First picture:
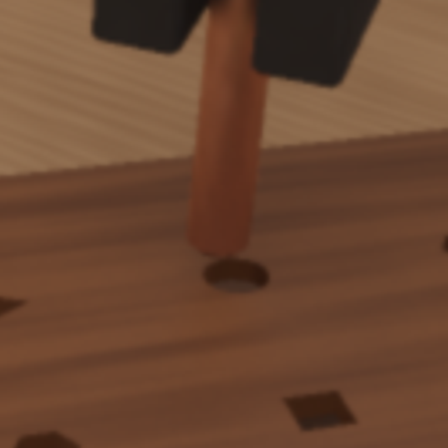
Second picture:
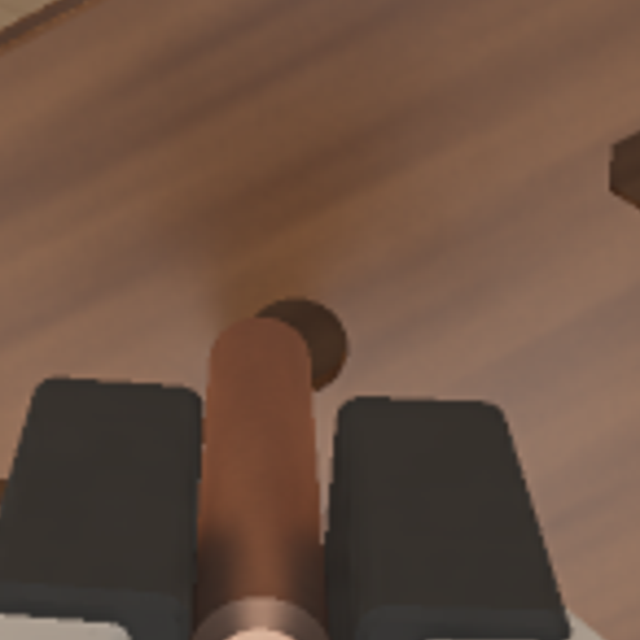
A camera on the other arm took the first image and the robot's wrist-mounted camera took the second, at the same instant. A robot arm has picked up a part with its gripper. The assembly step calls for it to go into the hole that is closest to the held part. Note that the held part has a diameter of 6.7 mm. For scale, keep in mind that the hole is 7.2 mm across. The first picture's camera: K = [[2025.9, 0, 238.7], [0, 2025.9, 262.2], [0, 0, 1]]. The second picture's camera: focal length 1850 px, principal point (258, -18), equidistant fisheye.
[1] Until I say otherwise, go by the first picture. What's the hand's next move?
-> Tilt the part's tail end 3 deg left and 2 deg to the far side, pivoting on its tip. Shift the part 2 mm right and 1 mm to the near side. Then push it straight in.
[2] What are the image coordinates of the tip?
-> (216, 246)
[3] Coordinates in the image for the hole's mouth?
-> (236, 275)
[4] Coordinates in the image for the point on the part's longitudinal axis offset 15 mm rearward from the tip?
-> (230, 122)
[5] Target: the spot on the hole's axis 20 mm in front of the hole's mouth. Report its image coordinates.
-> (246, 105)
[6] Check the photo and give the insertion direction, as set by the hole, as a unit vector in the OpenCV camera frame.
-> [-0.05, 0.86, 0.51]
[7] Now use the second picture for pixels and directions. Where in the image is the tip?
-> (259, 357)
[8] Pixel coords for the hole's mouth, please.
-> (296, 347)
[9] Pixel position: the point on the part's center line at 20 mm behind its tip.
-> (259, 489)
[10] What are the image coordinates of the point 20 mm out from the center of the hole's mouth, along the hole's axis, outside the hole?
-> (284, 463)
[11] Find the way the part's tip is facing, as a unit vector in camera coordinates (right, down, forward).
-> [0.00, -0.18, 0.98]
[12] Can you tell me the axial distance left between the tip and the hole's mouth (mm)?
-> 3
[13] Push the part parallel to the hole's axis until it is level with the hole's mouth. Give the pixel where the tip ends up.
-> (261, 342)
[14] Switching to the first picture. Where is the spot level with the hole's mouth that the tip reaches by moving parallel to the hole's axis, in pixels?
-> (215, 271)
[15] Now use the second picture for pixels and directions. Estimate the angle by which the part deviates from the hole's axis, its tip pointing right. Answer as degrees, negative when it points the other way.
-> -3
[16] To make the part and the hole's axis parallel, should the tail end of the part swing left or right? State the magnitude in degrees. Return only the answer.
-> 3 deg left
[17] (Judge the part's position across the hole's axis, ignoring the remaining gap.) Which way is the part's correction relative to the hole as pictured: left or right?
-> Right
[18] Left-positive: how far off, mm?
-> 2 mm
